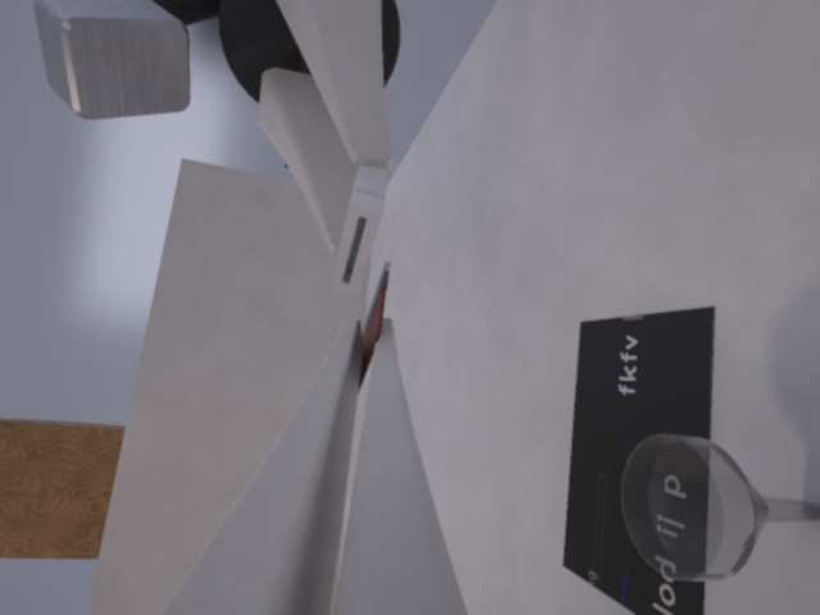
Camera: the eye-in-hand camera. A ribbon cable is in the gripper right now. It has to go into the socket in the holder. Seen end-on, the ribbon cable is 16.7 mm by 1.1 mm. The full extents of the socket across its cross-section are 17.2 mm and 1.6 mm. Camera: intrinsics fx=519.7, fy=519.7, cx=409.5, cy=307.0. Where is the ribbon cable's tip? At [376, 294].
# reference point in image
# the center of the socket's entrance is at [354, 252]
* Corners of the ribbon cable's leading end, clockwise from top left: [385, 261], [390, 262], [368, 324], [363, 323]
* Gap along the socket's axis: 0.14 cm
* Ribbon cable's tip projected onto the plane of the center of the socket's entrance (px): [377, 290]

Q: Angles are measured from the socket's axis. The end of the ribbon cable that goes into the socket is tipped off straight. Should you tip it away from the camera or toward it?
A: toward

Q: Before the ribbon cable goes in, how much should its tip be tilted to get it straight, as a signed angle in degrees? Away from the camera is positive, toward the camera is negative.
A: -8.5°

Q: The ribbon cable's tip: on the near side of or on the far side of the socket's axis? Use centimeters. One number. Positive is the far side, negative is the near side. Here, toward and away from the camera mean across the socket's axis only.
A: 0.90

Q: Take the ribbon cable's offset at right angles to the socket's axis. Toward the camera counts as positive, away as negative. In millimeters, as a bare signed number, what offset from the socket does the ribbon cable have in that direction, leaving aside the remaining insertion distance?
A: -9.0

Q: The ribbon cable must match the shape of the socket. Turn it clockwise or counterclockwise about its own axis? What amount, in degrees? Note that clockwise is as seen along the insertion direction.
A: 2.0 deg counterclockwise

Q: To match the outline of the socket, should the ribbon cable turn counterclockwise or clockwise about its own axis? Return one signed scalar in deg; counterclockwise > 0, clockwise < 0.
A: 2.0

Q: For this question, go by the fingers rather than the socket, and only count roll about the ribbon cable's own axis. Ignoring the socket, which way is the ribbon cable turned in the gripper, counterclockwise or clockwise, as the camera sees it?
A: It's turned clockwise in the gripper.

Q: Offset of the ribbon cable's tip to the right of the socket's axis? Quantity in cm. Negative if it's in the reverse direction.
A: 0.62

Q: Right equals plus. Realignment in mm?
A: -6.2 mm
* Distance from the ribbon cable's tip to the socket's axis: 1.09 cm
